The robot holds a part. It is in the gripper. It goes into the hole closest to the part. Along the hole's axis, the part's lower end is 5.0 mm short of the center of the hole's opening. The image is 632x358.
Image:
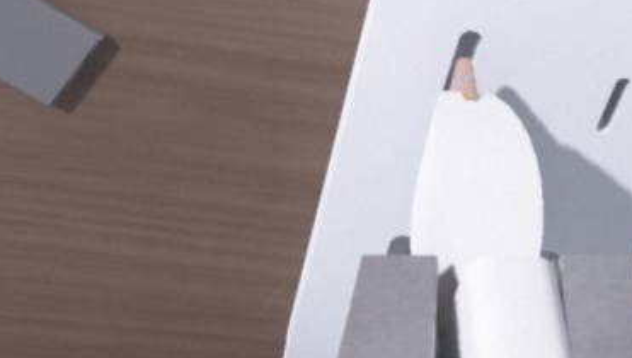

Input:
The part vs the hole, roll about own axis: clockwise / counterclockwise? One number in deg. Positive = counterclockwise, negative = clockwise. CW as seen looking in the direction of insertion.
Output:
4

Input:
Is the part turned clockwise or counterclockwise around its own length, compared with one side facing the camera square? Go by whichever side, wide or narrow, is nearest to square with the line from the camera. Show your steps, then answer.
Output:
Across its tip, its midline runs from (449, 92) to (463, 93)
Square to the camera, that would run from (449, 93) to (463, 91)
So it's rolled about 17° clockwise
Answer: clockwise

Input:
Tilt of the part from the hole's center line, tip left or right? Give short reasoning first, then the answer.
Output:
Tip at (456, 92)
30 mm back along its center line: (477, 251)
If it were straight, that would be at (461, 231)
The difference has a component of 15.3 px right
At about 7.85 px/mm, that's 15.3 / 7.85 = 1.9 mm
Its tail end leans asin(1.9 / 30) = 4° that way, so its tip points left
Answer: left

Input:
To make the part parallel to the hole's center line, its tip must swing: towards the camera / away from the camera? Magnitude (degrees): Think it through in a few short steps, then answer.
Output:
If it were straight, the part would be seen about 36° from end-on
It's seen about 43° from end-on
Its tail end leans 43 - 36 = 7° away from the camera, so its tip points towards the camera
Answer: 7 deg away
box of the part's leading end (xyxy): [440, 57, 473, 125]
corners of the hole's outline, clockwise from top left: (461, 29), (484, 34), (457, 116), (435, 111)
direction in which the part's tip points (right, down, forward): [-0.11, -0.68, 0.73]
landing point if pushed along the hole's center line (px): (455, 74)
